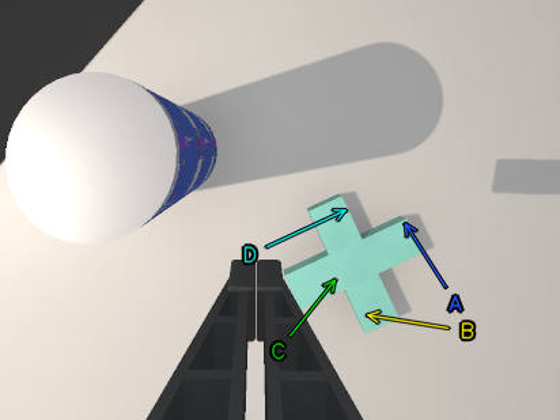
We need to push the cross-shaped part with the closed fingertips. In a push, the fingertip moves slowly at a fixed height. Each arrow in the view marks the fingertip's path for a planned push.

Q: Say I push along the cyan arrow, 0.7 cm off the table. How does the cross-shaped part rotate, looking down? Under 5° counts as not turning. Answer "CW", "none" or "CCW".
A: CW
